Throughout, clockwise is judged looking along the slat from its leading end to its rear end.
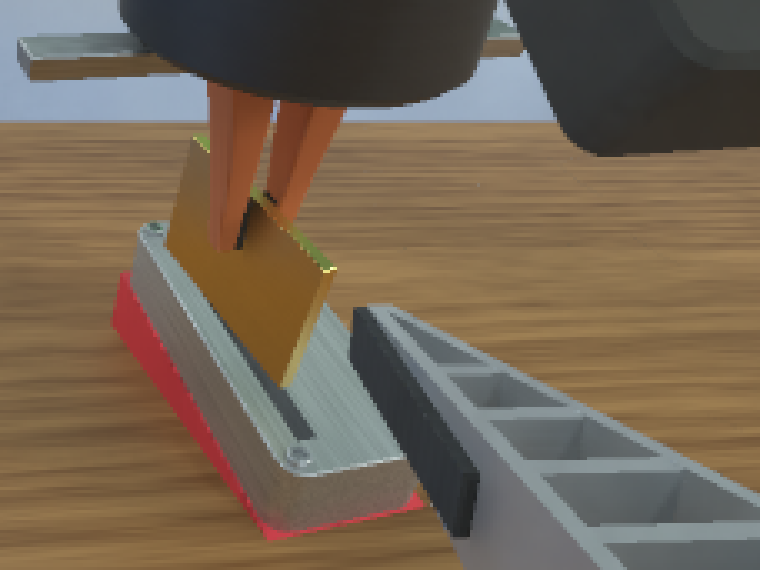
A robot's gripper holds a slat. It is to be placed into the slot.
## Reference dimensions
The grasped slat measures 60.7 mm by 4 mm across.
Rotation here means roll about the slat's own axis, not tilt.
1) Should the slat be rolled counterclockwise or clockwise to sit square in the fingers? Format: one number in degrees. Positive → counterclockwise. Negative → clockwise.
+8
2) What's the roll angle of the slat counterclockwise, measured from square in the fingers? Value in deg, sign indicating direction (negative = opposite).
-8
